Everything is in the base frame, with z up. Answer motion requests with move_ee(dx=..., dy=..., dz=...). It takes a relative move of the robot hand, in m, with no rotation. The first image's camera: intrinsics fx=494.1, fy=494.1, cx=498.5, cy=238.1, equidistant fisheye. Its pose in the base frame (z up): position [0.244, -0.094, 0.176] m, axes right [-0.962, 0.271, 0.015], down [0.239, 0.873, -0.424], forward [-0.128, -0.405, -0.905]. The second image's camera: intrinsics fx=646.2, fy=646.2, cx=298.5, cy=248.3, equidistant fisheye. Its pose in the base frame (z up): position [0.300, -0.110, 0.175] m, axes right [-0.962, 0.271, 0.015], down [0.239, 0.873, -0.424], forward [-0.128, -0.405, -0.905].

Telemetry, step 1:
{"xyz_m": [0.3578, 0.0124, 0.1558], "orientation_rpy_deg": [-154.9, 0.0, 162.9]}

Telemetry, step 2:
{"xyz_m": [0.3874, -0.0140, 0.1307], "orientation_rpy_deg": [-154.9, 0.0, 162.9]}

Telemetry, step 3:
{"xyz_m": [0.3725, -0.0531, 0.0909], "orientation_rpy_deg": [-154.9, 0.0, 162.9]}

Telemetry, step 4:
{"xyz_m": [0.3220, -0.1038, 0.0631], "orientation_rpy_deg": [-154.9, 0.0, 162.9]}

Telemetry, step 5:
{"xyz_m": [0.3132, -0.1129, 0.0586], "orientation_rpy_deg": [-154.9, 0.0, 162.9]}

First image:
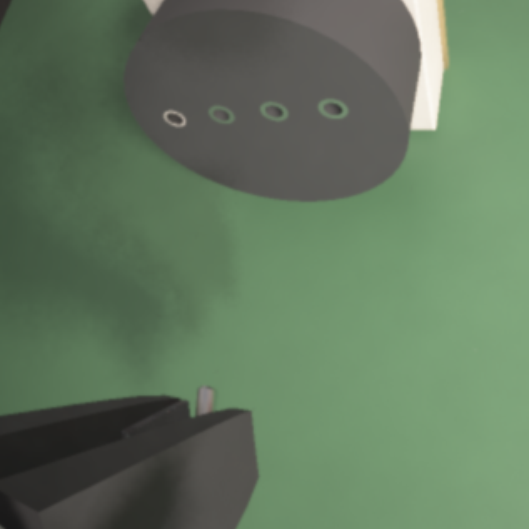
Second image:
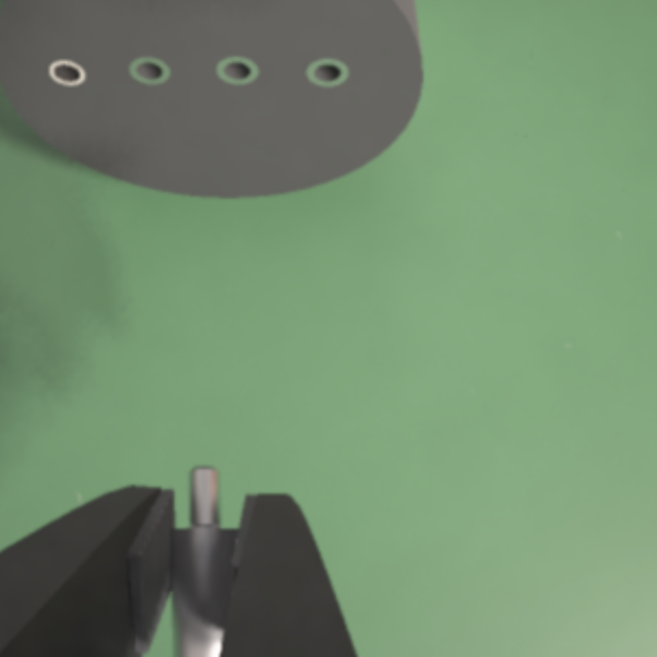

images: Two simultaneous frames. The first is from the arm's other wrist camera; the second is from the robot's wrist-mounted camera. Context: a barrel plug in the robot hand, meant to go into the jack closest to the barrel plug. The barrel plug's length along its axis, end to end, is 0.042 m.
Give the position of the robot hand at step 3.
[0.3725, -0.0531, 0.0909]
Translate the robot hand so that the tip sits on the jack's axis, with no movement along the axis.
move_ee(dx=-0.0003, dy=0.0001, dz=0.0005)
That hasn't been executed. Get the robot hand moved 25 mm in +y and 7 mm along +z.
move_ee(dx=0.0000, dy=0.0250, dz=0.0070)
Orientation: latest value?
[-154.9, 0.0, 162.9]
